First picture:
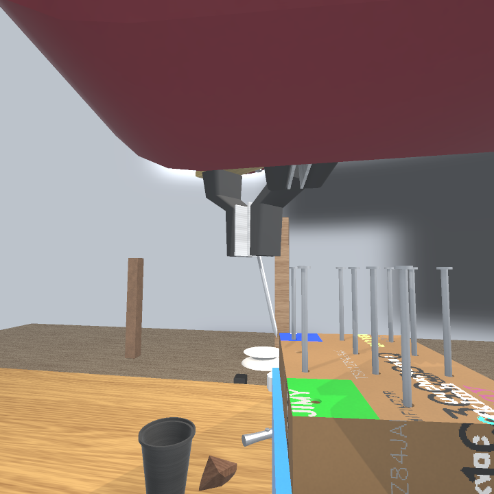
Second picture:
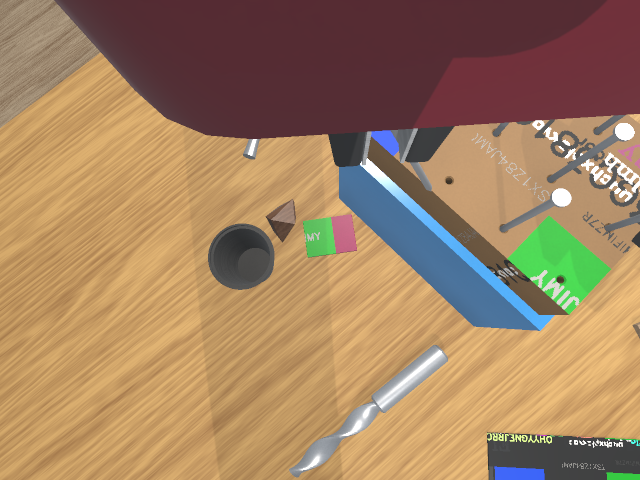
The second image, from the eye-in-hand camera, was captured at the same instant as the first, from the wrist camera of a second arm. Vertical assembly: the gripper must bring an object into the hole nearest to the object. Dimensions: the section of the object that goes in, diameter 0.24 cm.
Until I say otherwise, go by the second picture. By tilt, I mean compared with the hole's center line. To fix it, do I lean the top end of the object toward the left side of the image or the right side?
Right side
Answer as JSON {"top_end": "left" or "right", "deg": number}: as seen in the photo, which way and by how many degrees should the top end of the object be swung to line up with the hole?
{"top_end": "right", "deg": 23.9}
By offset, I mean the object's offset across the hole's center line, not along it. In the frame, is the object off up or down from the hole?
down
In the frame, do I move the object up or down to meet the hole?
up
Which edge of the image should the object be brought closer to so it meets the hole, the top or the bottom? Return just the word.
top
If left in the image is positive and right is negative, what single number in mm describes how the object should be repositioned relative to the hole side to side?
-8.6 mm
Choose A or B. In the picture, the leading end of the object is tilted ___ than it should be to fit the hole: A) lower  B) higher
A
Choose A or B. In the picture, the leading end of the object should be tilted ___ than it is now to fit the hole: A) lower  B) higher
B
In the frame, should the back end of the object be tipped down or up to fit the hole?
down
